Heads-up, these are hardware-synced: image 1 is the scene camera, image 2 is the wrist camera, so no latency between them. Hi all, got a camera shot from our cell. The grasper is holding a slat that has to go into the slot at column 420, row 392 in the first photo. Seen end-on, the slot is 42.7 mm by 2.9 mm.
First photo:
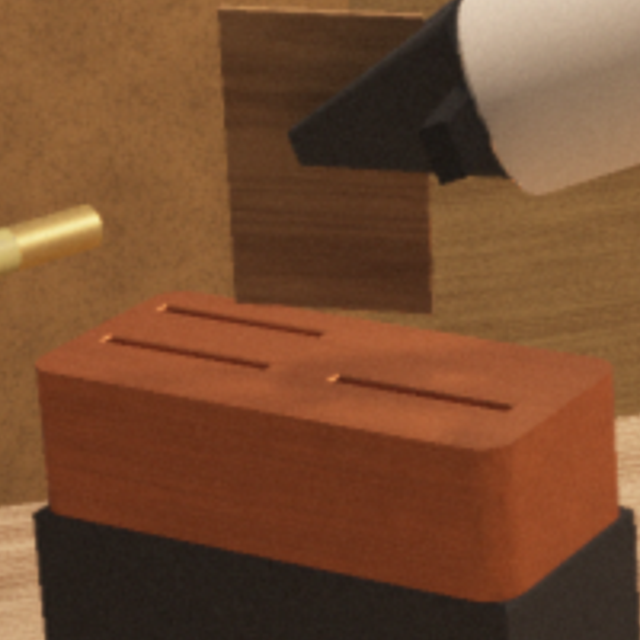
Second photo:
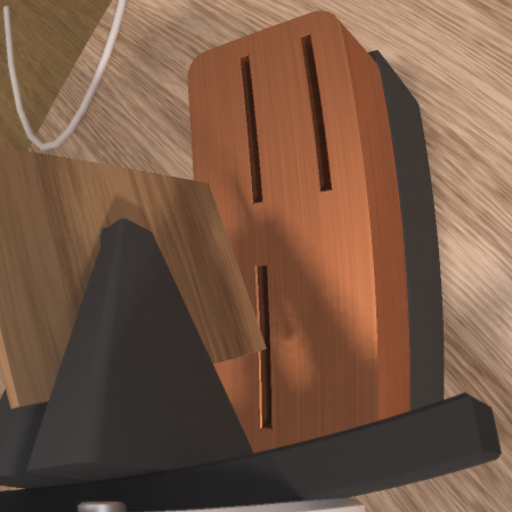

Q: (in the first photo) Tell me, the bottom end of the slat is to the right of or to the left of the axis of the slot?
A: left
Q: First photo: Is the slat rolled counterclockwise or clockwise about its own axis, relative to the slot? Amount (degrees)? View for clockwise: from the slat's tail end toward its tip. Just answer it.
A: counterclockwise, 18.1°
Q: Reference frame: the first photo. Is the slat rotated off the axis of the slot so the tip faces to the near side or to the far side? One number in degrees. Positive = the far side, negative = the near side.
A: +2.4
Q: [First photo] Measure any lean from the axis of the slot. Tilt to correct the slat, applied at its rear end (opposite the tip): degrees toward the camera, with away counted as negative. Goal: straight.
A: -2.4°
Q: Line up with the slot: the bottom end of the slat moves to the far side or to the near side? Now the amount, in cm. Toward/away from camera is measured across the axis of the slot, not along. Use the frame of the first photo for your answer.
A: near side, 1.31 cm
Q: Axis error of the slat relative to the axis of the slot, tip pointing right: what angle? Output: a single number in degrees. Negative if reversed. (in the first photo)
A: -1.2
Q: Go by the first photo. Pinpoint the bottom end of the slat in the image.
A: [334, 307]
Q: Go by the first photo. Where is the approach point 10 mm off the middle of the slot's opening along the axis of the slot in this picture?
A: [417, 347]
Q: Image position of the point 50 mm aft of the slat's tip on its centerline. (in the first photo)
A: [323, 78]
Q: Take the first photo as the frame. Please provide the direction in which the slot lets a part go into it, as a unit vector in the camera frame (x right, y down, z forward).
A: [0.03, 0.97, 0.25]
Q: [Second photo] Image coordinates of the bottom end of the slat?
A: [233, 264]
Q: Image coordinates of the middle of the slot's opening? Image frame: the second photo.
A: [264, 347]
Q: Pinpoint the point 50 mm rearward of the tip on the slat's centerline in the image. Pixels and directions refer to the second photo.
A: [60, 265]
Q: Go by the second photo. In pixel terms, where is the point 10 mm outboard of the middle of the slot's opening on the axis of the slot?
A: [244, 351]
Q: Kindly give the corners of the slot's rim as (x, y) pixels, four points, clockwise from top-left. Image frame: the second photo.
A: [256, 265], [265, 264], [270, 428], [261, 427]
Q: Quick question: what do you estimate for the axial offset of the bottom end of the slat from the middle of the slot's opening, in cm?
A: 1.51 cm
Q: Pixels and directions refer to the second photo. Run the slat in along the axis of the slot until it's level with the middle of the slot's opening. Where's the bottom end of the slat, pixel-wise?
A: [265, 266]
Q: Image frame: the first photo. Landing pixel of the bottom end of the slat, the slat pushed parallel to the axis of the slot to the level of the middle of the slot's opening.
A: [339, 375]
